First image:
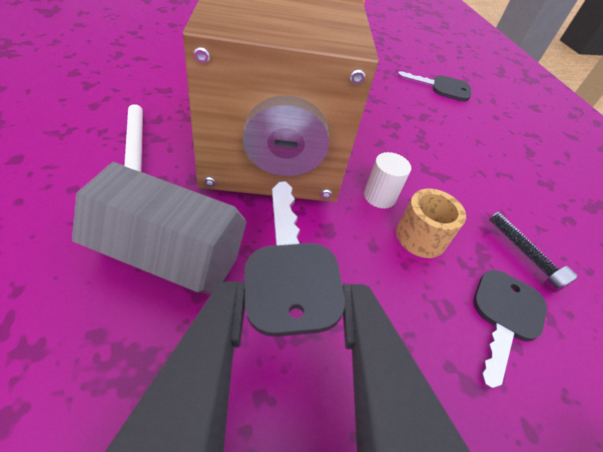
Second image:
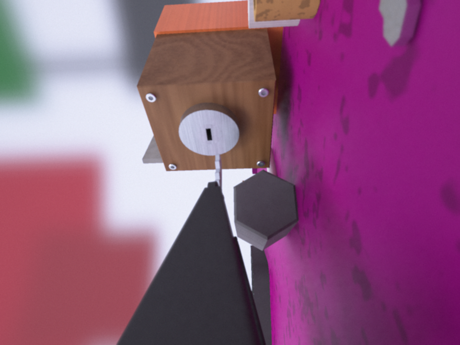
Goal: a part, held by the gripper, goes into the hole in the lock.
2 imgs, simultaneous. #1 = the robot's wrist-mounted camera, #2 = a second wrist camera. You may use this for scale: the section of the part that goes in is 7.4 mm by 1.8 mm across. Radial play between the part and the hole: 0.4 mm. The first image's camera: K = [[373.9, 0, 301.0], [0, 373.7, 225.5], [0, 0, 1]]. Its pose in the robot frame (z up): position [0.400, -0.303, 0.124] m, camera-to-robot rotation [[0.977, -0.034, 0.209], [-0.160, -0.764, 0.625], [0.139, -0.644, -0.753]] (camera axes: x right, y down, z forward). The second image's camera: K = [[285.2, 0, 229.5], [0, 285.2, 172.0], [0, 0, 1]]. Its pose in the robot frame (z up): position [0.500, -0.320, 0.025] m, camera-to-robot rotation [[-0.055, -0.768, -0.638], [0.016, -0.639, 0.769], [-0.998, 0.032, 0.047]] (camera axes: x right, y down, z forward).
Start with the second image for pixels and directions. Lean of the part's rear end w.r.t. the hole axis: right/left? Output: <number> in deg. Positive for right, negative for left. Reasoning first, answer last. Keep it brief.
Leading end at [218, 155]
10 mm back along its center line: [218, 170]
If it were straight, that would be at [217, 171]
The difference has a component of 0.5 px right
At about 2.24 px/mm, that's 0.5 / 2.24 = 0.2 mm
Its rear end leans asin(0.2 / 10) = 1° that way, so its leading end points left
Final answer: +1
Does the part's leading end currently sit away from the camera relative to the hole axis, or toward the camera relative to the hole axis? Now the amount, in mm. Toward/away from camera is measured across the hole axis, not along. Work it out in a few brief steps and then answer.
The second image: leading end at [218, 155], hole at [209, 134]
The first image: leading end at [282, 183], hole at [286, 143]
Let g be the gap along the axis, d the offset away from the second image's camera, and s the offset to the right in the second image
s ≈ 5.2 mm
In the second image it looks 9.5 mm out along the axis: 0.67 g + 0.74 d - 0.02 s = 9.5
In the first image it looks -0.4 mm across the axis (right is positive): -0.98 d - 0.21 s = -0.4
Solving: g = 15.1 mm, d = -0.7 mm
Final answer: toward, 0.7 mm
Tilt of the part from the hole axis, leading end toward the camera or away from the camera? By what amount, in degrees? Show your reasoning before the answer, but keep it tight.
If it were straight, the part would be seen about 46° from end-on
It's seen about 39° from end-on
Its rear end leans 46 - 39 = 7° toward the camera, so its leading end points away from the camera
Final answer: away, 7°
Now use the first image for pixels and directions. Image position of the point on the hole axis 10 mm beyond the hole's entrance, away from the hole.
[285, 161]
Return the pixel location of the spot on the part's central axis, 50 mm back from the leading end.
[297, 323]
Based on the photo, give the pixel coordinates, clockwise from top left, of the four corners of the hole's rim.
[275, 139], [297, 142], [296, 147], [274, 145]
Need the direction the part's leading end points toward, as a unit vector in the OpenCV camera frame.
[-0.11, -0.79, 0.60]
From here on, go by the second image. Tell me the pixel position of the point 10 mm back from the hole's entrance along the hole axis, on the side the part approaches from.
[207, 148]
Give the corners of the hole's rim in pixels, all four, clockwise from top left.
[205, 128], [210, 128], [212, 140], [207, 140]
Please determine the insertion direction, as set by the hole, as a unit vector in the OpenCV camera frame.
[0.01, -0.76, 0.65]
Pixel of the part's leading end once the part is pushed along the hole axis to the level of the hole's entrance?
[219, 134]
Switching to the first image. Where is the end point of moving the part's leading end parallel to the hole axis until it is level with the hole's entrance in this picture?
[284, 155]
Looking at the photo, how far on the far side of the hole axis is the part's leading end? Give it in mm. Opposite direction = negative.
+5.3
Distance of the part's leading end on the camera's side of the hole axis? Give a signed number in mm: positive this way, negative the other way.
-5.3
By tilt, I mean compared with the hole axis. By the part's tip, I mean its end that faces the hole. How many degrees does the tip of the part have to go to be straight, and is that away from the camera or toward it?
3°, away from the camera
